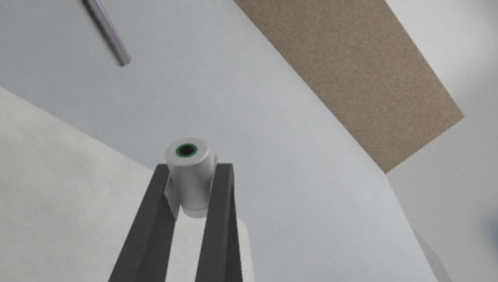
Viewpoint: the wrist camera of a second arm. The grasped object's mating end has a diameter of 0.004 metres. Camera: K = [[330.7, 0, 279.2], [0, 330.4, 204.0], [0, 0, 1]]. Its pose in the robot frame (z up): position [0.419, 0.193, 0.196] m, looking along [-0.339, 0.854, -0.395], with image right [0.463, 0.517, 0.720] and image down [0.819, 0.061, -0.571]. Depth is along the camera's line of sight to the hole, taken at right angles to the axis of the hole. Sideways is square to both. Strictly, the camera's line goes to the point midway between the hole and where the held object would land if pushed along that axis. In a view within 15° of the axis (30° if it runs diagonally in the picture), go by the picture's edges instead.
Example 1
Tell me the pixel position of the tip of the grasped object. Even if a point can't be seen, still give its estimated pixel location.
[124, 63]
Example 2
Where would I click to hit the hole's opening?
[186, 150]
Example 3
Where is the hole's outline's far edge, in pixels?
[184, 145]
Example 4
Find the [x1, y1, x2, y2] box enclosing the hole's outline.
[178, 145, 194, 155]
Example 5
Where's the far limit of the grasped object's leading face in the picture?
[123, 59]
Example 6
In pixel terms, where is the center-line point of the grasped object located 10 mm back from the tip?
[97, 18]
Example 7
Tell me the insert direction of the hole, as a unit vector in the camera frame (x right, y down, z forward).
[-0.01, 0.65, 0.76]
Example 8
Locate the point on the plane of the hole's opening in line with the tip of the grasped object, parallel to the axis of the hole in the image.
[157, 156]
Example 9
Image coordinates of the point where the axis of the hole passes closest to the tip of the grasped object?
[162, 57]
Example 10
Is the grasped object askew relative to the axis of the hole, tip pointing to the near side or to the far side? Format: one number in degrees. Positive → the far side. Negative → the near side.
7
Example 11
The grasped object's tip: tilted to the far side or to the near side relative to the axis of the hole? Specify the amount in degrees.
Far side, 7 degrees
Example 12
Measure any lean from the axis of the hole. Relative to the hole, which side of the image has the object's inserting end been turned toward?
Right
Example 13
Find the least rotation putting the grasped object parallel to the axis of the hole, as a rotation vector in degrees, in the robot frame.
[-11, -2, -6]
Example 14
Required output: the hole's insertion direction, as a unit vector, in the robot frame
[0.27, 0.68, -0.68]
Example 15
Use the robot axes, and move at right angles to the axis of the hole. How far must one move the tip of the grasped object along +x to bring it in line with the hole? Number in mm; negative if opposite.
1.2
